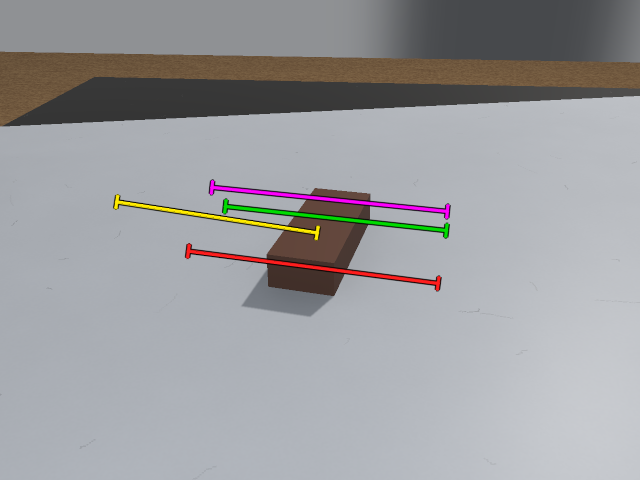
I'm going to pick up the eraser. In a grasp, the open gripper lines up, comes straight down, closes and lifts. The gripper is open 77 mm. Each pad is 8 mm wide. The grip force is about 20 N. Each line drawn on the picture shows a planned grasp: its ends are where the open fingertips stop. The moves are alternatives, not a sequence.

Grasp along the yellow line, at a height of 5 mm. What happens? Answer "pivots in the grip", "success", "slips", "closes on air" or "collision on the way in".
collision on the way in

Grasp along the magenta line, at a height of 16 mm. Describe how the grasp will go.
The fingers miss it, and close on air.
